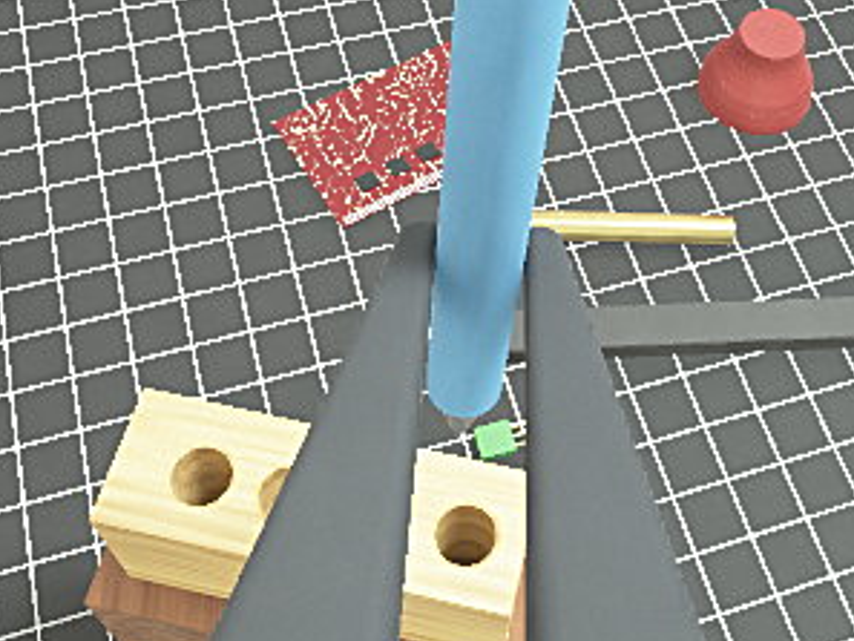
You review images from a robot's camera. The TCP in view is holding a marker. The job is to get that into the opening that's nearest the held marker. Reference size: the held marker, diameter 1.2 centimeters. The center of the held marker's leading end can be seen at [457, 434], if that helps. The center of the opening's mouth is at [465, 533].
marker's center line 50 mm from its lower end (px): [477, 276]
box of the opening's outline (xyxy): [434, 503, 496, 564]
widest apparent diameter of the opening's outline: 63 px
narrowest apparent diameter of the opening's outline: 61 px
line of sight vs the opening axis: 18°
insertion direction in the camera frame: [-0.07, 0.55, 0.83]
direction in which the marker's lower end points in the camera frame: [-0.11, 0.60, 0.79]
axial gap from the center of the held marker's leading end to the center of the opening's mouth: 58.0 mm
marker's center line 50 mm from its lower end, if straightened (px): [460, 294]
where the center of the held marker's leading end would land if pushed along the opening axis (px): [455, 540]
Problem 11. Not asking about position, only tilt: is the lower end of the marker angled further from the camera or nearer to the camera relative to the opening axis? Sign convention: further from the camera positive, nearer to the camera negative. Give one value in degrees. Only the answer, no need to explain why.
-3
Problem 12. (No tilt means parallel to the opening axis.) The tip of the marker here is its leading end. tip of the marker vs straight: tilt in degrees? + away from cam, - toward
-3°
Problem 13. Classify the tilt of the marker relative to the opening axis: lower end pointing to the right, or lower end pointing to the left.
left
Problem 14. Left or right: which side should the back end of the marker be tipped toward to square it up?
Left
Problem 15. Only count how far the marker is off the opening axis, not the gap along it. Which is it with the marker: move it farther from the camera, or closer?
Move it farther from the camera, 1.6 mm.
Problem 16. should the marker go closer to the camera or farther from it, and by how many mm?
farther from the camera, 1.6 mm
